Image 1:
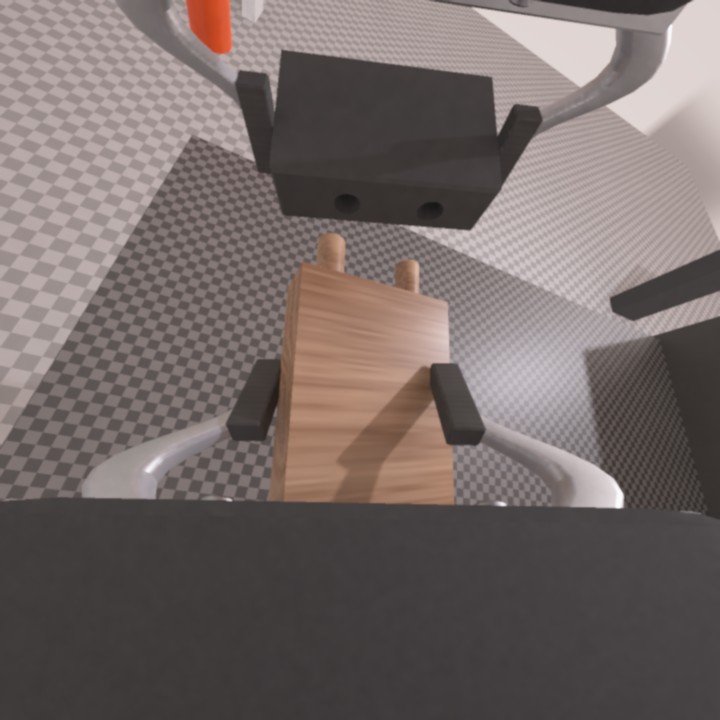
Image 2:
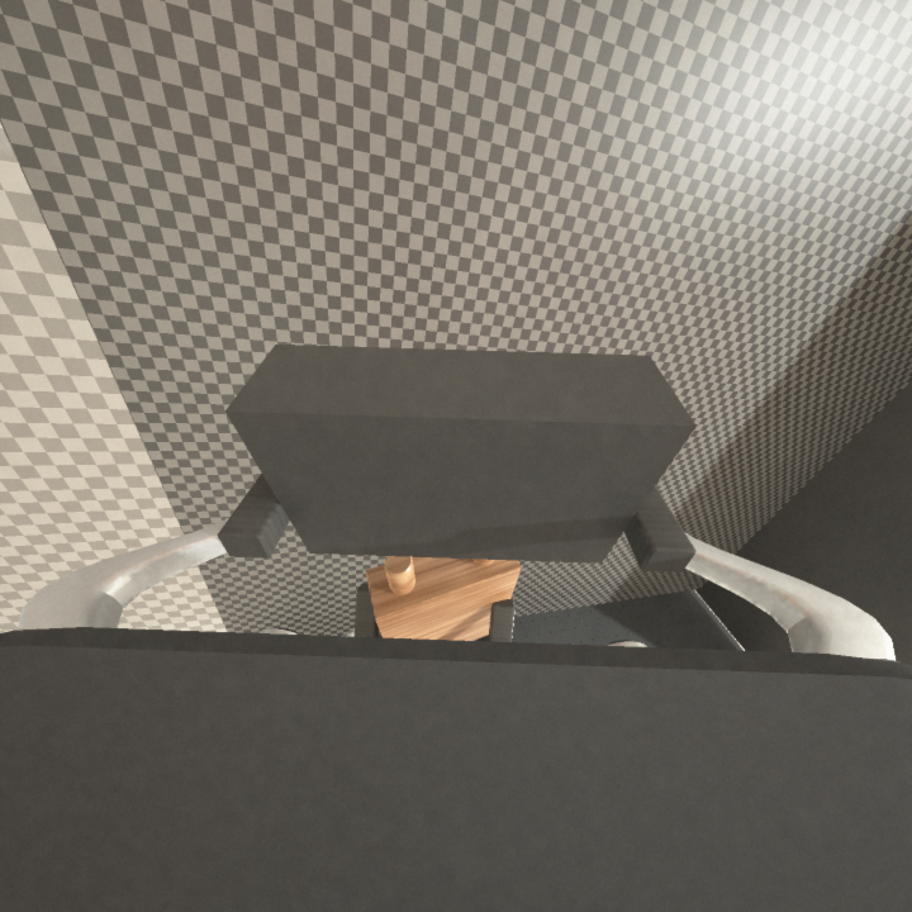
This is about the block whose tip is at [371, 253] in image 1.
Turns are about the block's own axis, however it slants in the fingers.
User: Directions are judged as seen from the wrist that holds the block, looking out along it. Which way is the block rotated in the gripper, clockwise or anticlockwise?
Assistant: clockwise

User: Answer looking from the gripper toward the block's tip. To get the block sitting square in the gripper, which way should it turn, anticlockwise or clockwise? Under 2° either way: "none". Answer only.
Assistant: anticlockwise

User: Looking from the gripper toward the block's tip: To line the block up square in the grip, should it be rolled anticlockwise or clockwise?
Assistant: anticlockwise
